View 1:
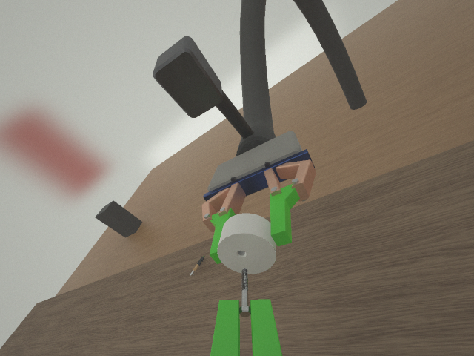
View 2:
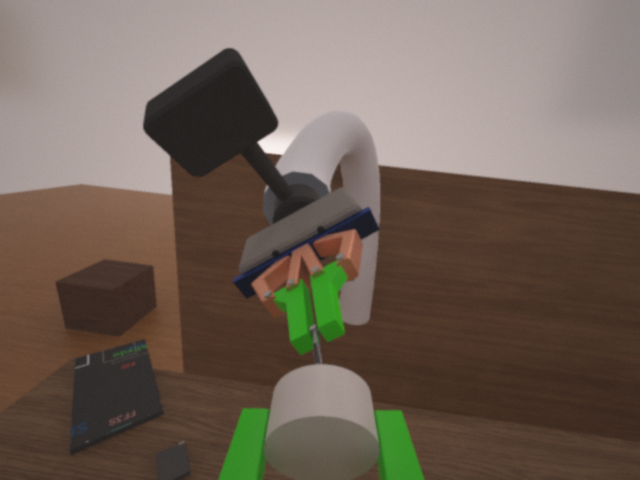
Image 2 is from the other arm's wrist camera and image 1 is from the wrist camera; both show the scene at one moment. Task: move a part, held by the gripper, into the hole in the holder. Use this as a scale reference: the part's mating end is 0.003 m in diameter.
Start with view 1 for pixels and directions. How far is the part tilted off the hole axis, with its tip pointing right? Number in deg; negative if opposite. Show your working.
Tip at (244, 270)
20 mm back along its center line: (245, 313)
If it were straight, that would be at (240, 312)
The difference has a component of 4.7 px right
At about 2.44 px/mm, that's 4.7 / 2.44 = 1.9 mm
Its rear end leans asin(1.9 / 20) = 5° that way, so its tip points left
=> -5
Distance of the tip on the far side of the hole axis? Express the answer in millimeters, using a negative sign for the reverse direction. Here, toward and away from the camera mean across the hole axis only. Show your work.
View 1: tip at (244, 270), hole at (241, 254)
View 2: tip at (318, 366), hole at (328, 395)
Let g be the gap along the axis, d the offset away from view 1's camera, and s the offset to the right in view 1
s ≈ 2.8 mm
In view 1 it looks 7.3 mm out along the axis: 0.77 g + 0.64 d - 0.01 s = 7.3
In view 2 it looks 9.2 mm out along the axis: 0.81 g - 0.49 d - 0.31 s = 9.2
Solving: g = 11.2 mm, d = -2.0 mm
=> -2.0
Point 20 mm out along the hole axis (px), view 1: (236, 288)
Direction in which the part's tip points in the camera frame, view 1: [0.03, -0.49, 0.87]
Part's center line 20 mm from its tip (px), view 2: (315, 329)
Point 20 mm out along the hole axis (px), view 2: (327, 348)
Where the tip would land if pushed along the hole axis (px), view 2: (317, 395)
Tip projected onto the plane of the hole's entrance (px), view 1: (246, 252)
